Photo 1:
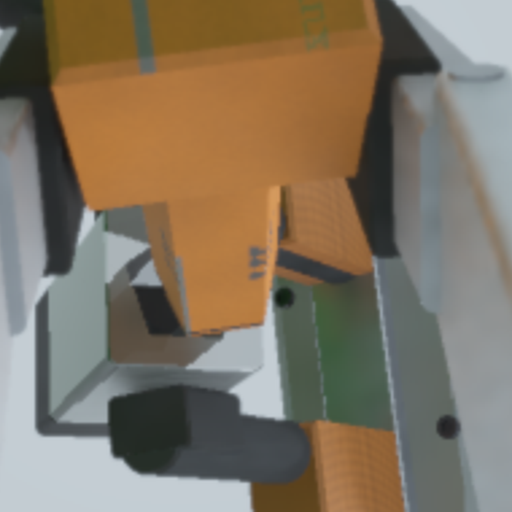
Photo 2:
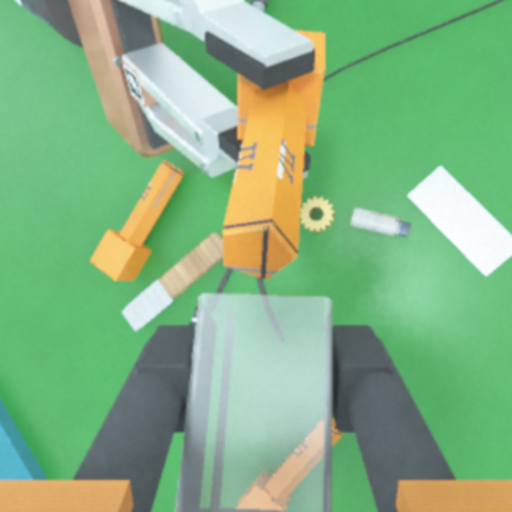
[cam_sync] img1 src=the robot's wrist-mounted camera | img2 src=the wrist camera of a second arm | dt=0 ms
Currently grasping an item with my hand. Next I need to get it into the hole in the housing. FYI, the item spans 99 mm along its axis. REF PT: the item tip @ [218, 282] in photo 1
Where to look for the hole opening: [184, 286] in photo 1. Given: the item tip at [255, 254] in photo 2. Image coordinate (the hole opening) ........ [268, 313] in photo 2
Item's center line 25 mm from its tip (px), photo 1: [214, 223]
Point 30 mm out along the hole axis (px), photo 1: [247, 224]
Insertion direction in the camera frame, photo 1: [-0.30, 0.36, 0.89]
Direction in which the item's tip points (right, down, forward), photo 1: [0.05, 0.38, 0.92]
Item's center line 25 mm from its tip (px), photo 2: [265, 188]
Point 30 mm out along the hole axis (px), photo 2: [274, 198]
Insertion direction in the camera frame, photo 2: [-0.06, 0.94, -0.35]
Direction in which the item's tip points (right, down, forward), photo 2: [-0.09, 0.76, -0.64]
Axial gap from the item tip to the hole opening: 14 mm
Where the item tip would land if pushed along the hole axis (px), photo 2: [252, 311]
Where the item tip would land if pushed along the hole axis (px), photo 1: [190, 308]
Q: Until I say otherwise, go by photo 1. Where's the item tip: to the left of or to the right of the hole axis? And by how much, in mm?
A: Right, 1 mm
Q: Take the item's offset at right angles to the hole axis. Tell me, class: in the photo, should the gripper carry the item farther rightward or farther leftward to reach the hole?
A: It should carry it farther leftward.
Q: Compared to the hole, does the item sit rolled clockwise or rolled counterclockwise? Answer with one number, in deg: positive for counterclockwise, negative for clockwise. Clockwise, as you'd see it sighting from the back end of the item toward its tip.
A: 5
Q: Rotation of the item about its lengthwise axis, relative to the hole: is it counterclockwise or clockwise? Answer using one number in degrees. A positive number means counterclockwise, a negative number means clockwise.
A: 5
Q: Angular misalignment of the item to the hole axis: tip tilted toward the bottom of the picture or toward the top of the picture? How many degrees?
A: 0°
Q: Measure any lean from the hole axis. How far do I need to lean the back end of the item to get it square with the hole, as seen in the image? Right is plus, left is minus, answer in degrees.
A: 20°
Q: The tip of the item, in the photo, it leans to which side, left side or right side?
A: right
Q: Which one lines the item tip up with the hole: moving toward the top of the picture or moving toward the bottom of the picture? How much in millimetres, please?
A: Up, 4 mm
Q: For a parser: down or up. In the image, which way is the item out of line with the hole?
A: down
